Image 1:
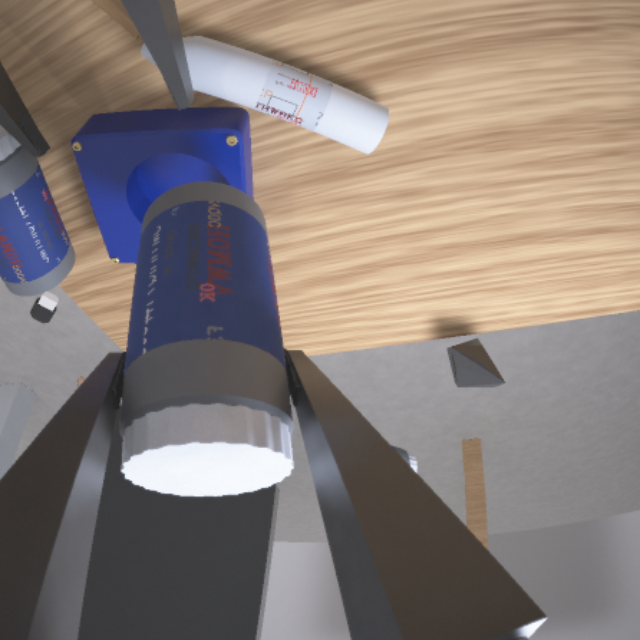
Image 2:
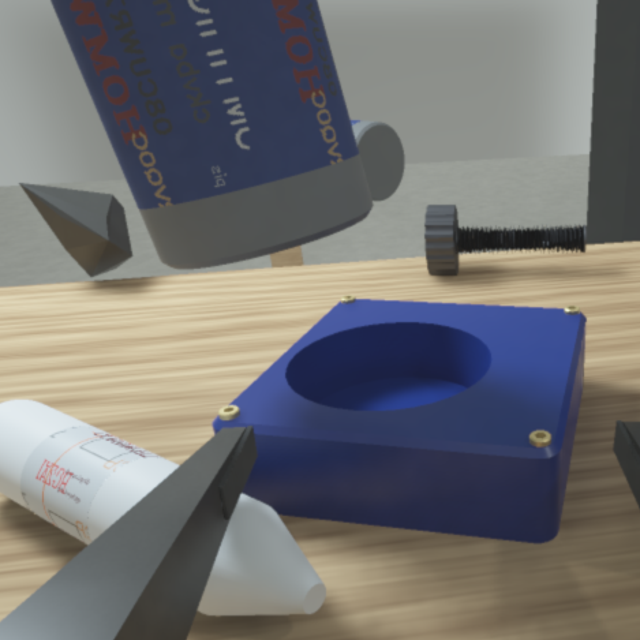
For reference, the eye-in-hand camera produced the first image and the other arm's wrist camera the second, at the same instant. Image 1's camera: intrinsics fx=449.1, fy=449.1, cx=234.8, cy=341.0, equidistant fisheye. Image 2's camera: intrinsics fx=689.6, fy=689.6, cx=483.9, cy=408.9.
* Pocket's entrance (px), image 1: x=179, y=200
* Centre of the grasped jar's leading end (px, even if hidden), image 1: x=204, y=229
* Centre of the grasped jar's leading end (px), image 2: x=272, y=237
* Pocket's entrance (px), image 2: x=389, y=360
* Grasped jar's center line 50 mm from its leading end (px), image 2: x=204, y=39
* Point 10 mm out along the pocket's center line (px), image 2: x=386, y=332
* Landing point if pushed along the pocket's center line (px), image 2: x=297, y=377
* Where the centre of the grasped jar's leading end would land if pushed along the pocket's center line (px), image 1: x=219, y=179
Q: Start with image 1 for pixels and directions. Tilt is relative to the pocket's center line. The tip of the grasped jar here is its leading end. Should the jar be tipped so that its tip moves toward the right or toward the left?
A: Its tip should move toward the right.
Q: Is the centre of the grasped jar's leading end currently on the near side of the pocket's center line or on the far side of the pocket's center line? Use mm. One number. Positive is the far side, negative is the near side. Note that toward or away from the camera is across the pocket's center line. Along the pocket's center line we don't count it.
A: -24.0
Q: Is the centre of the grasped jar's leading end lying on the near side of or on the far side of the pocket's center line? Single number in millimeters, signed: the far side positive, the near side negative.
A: -24.0
